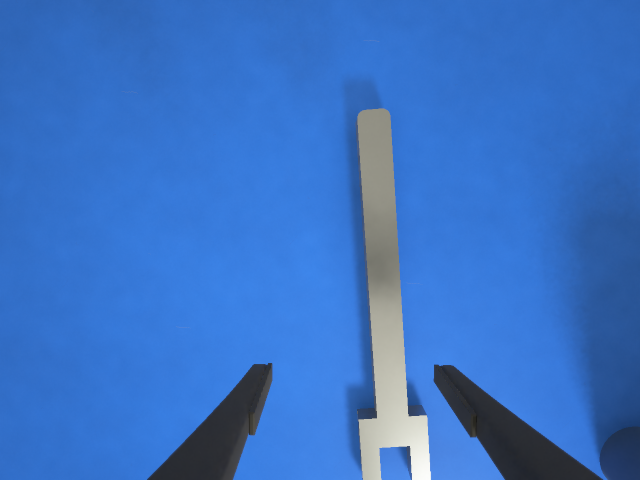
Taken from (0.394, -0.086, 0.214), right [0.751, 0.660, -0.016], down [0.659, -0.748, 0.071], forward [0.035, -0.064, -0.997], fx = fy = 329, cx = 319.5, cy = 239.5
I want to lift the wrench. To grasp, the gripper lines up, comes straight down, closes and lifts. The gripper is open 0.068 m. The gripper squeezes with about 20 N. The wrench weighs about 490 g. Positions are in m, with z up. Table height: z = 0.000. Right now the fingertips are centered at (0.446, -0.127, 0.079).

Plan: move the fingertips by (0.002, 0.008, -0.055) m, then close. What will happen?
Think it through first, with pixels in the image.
Open fingertips: (298, 320) and (414, 321)
Their height above the table: 0.024 m
Way in: clear.
Between the pads: nothing. They close 0.013 m short of it.
Answer: The fingers miss it, and close on air.
